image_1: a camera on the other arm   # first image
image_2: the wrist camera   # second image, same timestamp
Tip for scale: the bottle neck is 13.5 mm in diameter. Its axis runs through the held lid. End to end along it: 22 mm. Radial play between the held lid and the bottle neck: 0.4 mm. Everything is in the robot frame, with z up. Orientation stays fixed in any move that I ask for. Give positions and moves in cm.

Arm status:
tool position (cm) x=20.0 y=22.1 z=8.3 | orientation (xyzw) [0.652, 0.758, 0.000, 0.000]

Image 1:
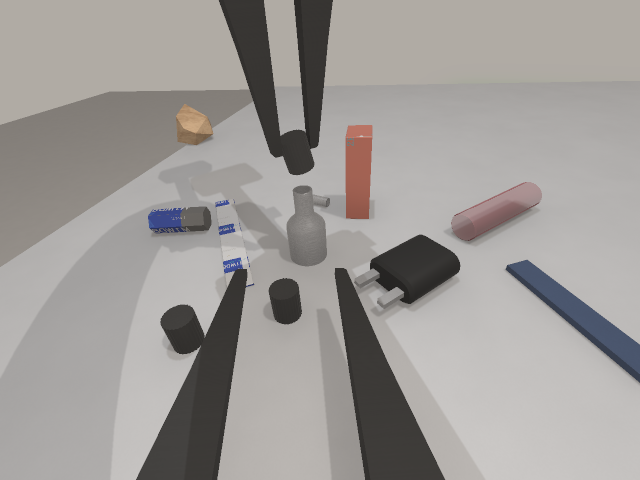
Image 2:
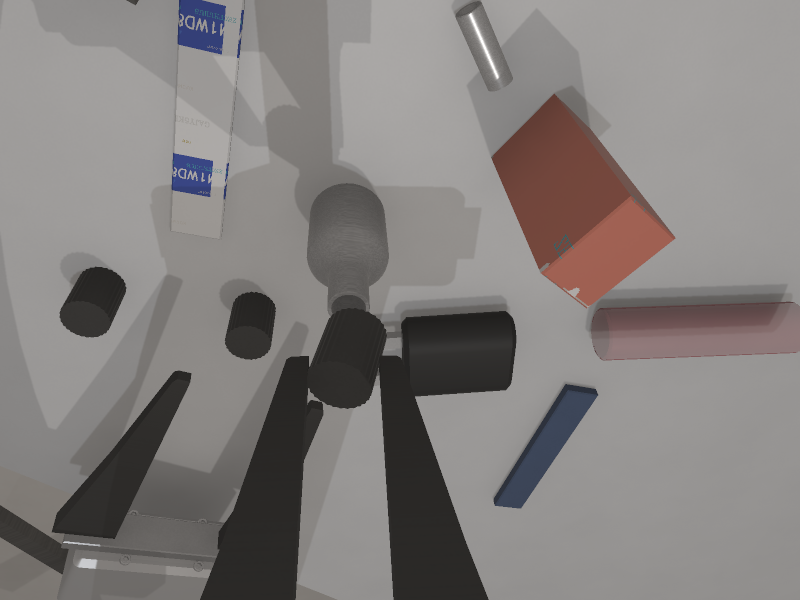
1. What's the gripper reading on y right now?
22.1 cm
